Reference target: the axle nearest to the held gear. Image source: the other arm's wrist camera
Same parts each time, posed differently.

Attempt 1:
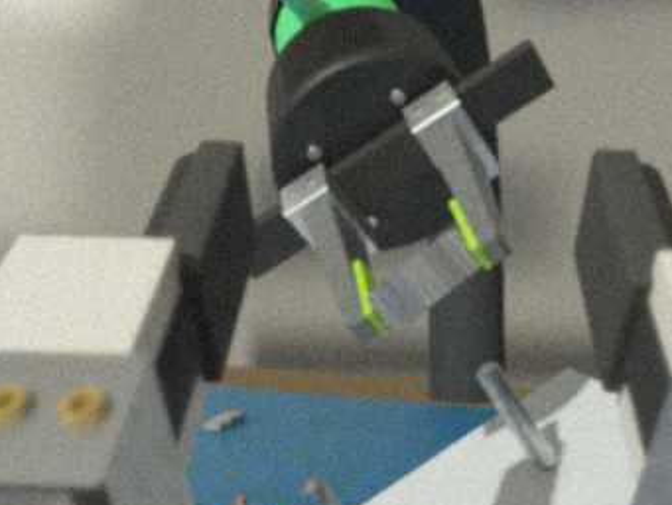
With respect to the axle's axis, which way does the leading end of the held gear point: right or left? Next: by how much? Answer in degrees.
Right, 5.9°
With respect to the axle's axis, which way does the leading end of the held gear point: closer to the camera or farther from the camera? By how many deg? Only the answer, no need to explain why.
Closer, 7.2°

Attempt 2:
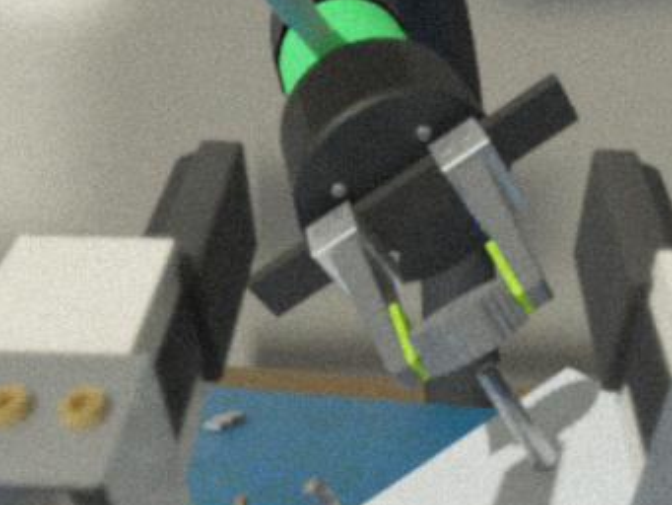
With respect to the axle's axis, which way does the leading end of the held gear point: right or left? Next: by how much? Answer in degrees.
Left, 1.4°
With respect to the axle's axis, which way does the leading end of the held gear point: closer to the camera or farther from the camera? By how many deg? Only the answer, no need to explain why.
Closer, 1.6°

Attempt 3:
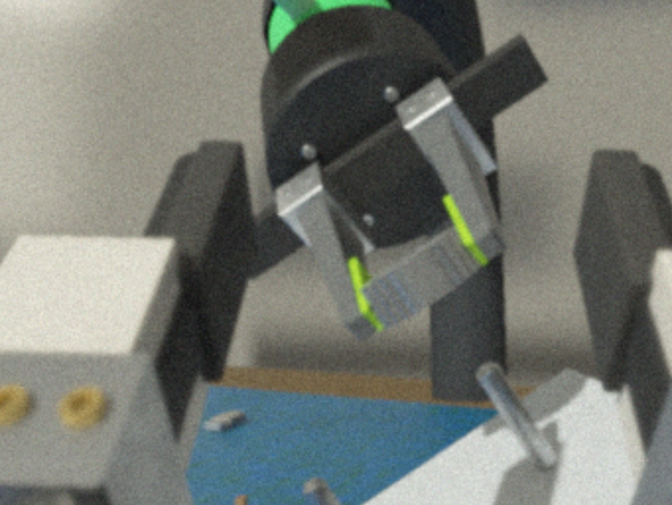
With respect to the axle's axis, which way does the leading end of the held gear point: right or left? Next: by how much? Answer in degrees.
Right, 1.1°
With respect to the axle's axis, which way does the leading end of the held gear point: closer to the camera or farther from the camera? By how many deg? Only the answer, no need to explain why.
Closer, 0.1°

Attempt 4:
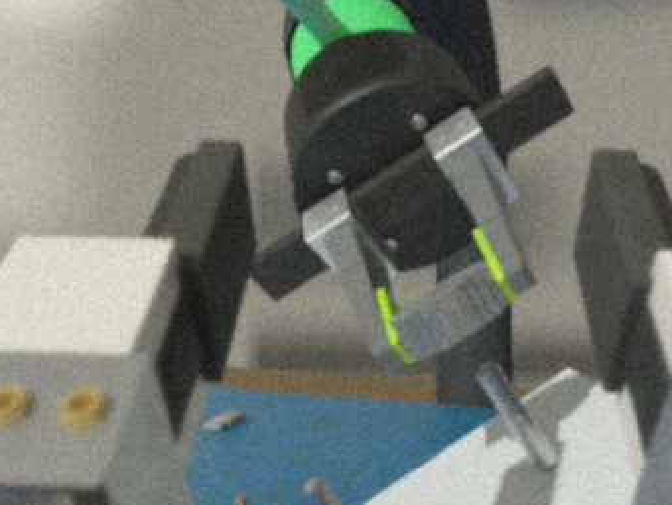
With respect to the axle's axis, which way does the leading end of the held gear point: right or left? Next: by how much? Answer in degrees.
0.0°
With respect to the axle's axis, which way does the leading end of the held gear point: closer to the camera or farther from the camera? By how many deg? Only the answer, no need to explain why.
0.0°

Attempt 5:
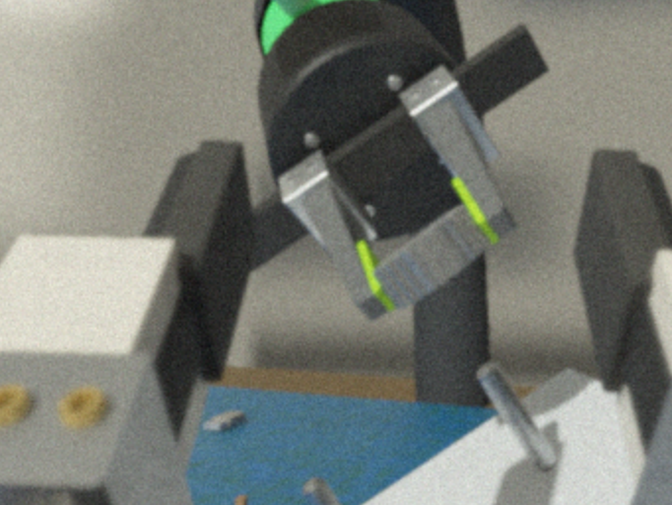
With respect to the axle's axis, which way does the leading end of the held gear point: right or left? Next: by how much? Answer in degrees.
Right, 4.5°
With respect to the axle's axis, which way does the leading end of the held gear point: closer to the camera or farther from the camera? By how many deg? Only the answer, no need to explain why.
Farther, 0.8°

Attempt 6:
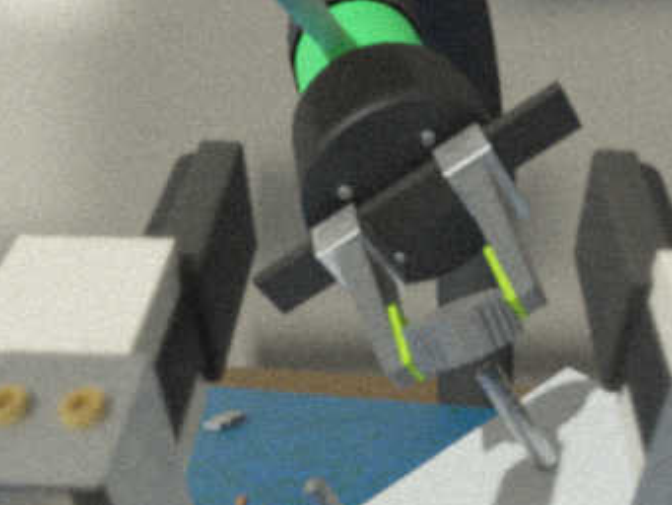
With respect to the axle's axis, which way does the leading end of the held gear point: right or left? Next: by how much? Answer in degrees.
Left, 9.9°
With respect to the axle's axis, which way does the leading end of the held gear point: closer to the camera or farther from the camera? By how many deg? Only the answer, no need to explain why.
Closer, 0.6°
